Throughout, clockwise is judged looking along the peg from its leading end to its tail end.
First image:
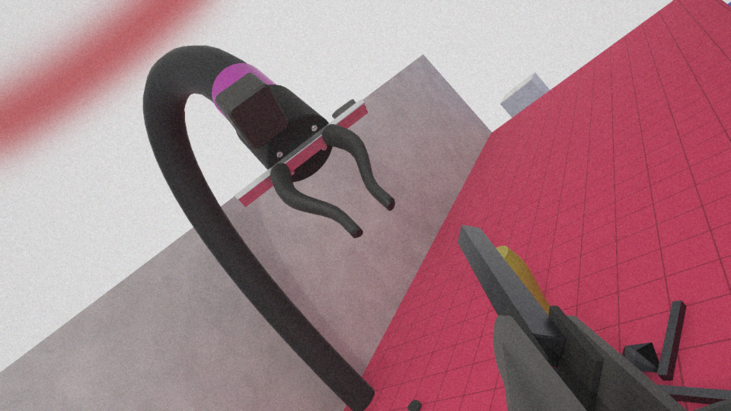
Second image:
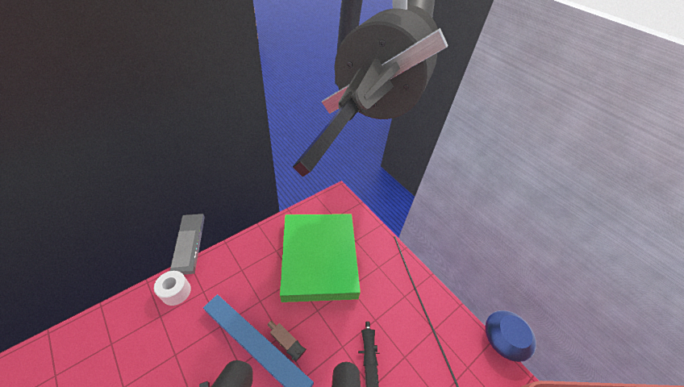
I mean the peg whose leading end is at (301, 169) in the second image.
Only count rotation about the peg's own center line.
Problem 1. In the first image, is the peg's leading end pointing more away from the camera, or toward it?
Away
